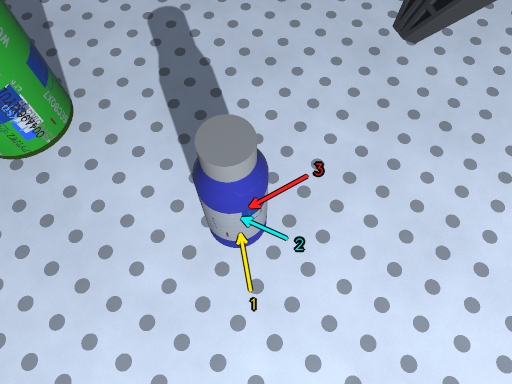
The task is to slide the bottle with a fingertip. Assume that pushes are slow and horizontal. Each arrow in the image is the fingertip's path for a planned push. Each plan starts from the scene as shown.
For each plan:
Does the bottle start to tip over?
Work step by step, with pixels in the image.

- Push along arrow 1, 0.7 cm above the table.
Center of mass: (233, 191)
Path: (250, 290) to (240, 234)
The push is 0.7 cm up, and the edge of the base is 2.0 cm past the center of mass.
Tipping takes table friction over about 2.9, and most tables have less.
Answer: No.

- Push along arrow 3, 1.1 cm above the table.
Center of mass: (233, 191)
Path: (306, 176) to (250, 206)
The push is 1.1 cm up, and the edge of the base is 2.0 cm past the center of mass.
Tipping takes table friction over about 1.8, and most tables have less.
Answer: No.
